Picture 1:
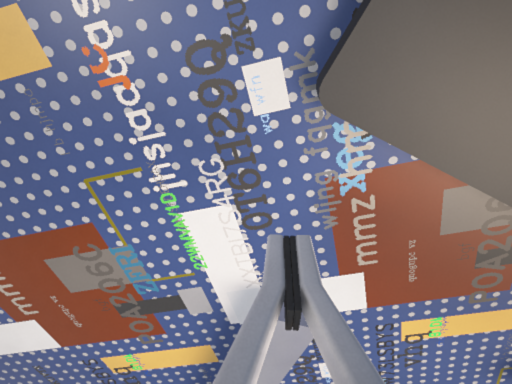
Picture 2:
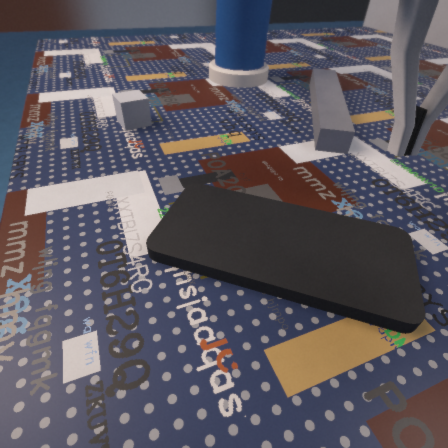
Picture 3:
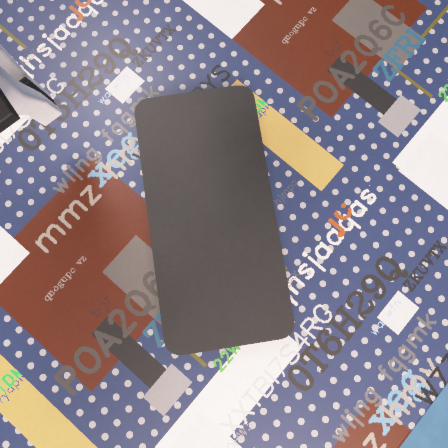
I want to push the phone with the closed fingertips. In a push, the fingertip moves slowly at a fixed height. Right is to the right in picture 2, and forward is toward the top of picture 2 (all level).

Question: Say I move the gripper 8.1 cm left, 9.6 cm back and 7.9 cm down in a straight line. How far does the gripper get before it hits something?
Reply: About 5.9 cm
